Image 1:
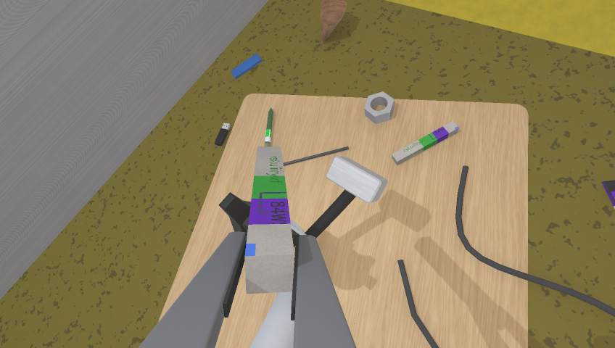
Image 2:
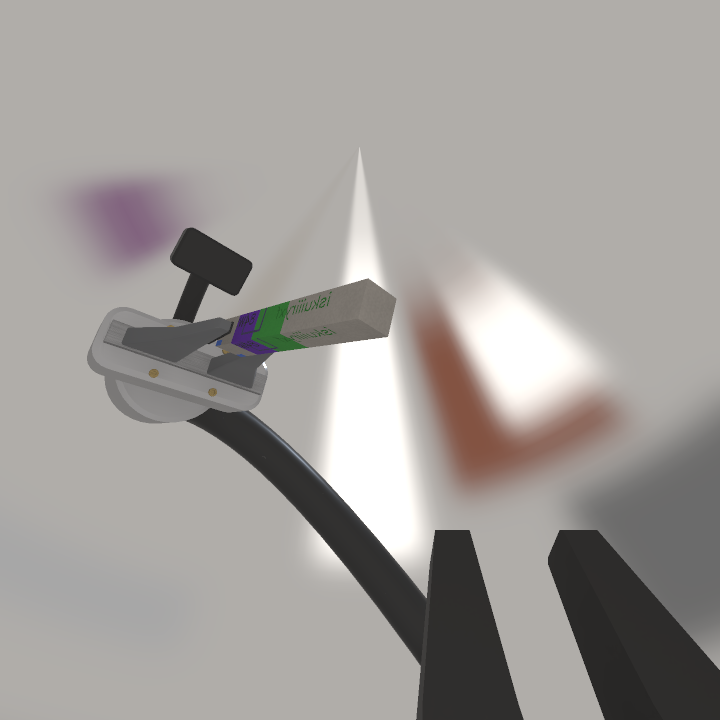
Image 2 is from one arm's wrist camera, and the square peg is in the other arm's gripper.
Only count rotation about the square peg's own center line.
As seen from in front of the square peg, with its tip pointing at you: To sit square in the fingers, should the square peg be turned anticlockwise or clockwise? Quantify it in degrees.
0.1° anticlockwise
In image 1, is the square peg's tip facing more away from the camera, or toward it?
away
